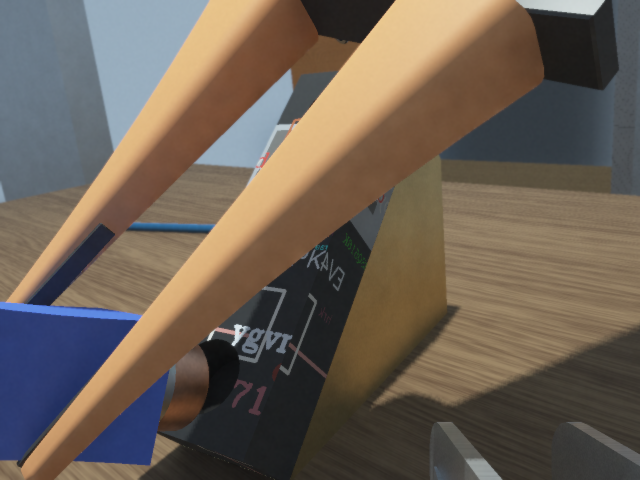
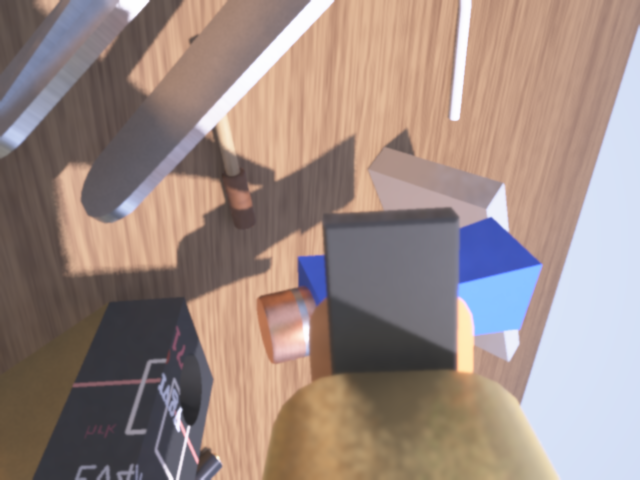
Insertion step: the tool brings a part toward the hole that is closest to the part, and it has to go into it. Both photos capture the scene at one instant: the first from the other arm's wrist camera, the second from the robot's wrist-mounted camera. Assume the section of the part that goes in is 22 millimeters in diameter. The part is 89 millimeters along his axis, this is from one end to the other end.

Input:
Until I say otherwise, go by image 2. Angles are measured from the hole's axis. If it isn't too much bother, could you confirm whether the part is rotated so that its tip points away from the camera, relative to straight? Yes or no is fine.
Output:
No
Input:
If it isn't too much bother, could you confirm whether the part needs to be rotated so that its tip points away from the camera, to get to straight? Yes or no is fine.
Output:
Yes
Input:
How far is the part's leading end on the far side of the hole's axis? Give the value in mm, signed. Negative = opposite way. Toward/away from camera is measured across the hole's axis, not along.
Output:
-7.0
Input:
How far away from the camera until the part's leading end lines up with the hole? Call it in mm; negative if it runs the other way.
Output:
7.0
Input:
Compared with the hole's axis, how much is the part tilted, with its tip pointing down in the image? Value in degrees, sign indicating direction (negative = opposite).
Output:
11
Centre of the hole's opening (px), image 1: (205, 375)
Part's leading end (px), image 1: (179, 382)
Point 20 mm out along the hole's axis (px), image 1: (163, 347)
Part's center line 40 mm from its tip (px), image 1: (8, 373)
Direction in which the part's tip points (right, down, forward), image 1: [0.61, 0.23, 0.76]
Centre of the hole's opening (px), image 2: (191, 389)
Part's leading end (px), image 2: (264, 330)
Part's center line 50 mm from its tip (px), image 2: (408, 295)
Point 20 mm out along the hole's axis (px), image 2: (252, 385)
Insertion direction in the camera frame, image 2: [-0.99, 0.07, 0.07]
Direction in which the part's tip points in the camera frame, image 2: [-0.94, 0.19, -0.27]
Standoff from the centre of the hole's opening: 25.9 mm
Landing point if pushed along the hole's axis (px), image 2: (183, 335)
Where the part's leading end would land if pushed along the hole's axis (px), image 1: (236, 416)
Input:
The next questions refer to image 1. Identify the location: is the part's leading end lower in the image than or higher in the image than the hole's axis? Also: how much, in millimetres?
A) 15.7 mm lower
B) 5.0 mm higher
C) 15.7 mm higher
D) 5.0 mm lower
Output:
D
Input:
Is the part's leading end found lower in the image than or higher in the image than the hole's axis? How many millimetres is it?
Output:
Lower, 5.0 mm
